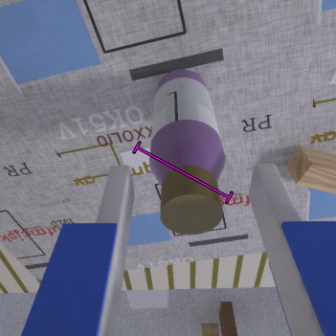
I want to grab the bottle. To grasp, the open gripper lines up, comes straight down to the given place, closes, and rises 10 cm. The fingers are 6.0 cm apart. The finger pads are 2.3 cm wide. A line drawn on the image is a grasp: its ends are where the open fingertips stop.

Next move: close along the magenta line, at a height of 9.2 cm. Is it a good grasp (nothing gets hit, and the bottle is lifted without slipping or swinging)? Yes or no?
Yes
